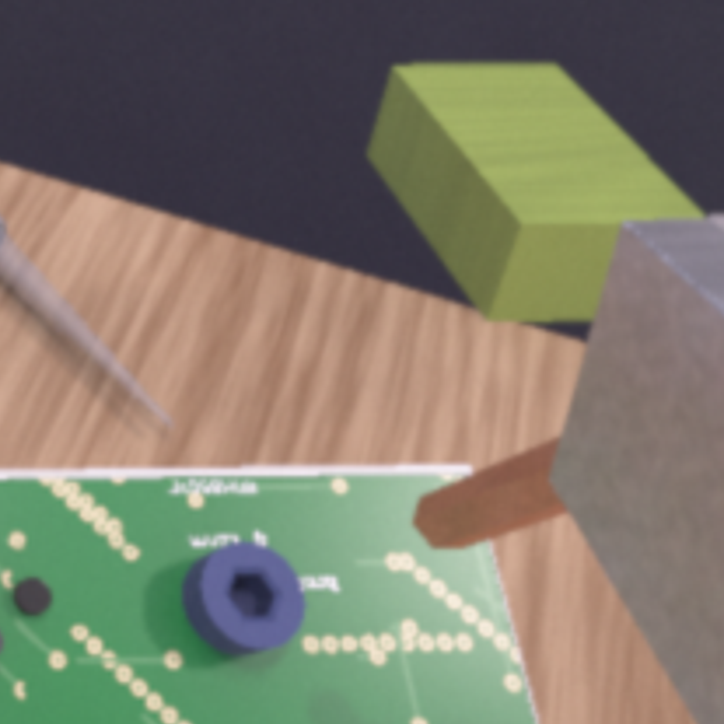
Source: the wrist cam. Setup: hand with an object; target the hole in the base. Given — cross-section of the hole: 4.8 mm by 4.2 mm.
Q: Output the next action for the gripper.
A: It's lined up and straight, so push it straight in.
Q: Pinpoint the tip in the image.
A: (439, 523)
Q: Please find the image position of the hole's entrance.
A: (253, 594)
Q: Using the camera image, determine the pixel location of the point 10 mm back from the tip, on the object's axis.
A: (503, 498)
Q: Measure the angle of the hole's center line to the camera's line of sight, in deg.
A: 22
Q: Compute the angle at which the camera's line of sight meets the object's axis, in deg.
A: 28
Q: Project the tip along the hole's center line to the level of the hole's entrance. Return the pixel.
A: (252, 594)
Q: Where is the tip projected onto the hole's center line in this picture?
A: (439, 522)
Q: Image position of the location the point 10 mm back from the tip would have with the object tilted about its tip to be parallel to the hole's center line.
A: (503, 498)
